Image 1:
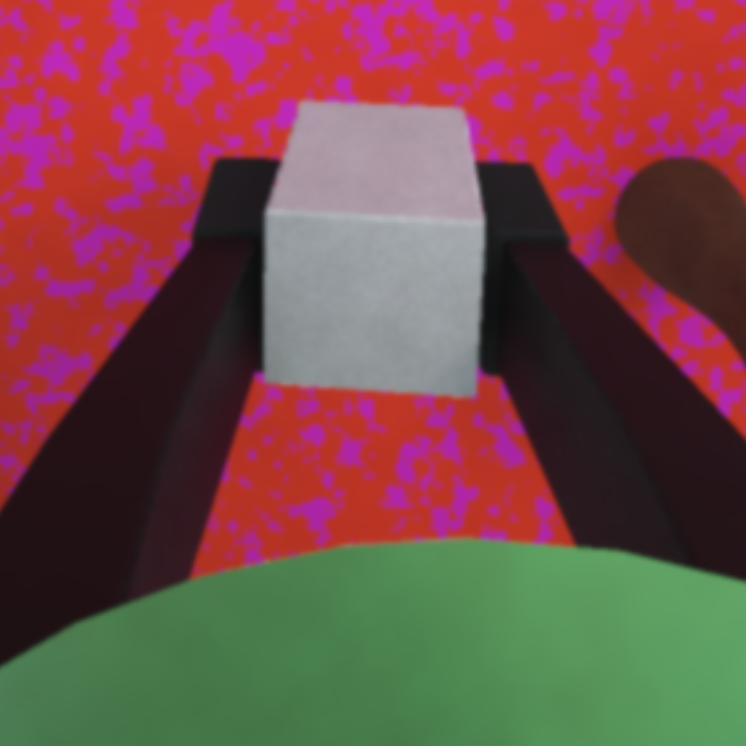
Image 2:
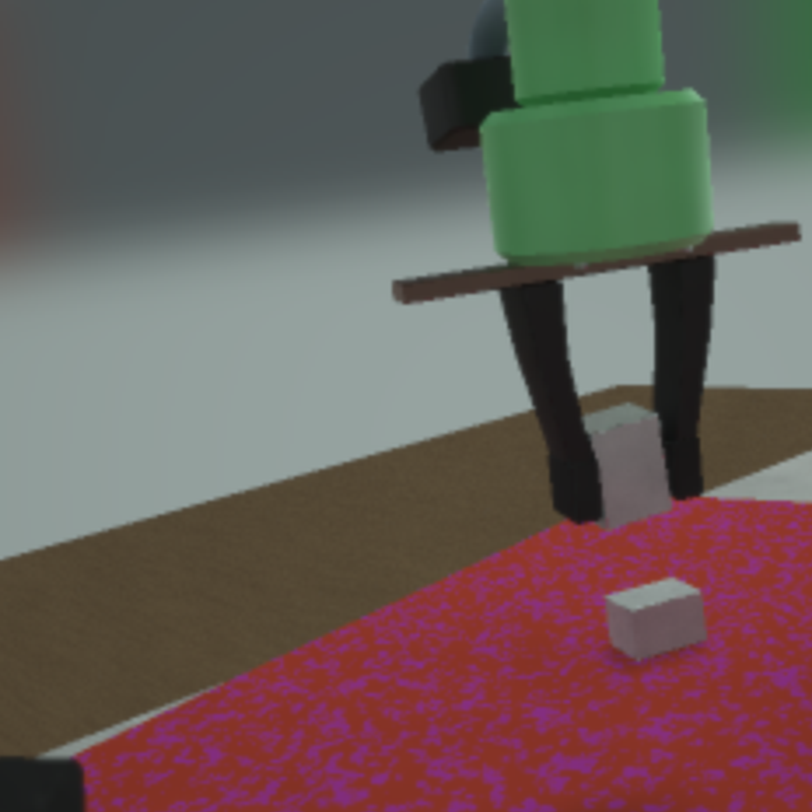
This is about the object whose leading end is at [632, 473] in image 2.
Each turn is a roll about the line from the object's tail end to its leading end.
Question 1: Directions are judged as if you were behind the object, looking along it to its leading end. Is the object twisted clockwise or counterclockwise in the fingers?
clockwise

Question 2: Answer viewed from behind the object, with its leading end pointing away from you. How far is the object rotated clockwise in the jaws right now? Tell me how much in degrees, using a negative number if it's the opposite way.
4

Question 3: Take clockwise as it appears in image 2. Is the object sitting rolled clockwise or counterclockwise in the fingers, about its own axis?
counterclockwise

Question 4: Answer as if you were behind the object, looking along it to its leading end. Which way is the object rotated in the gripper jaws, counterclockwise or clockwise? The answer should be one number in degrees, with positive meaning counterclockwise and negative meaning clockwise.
-4

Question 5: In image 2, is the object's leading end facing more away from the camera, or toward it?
toward
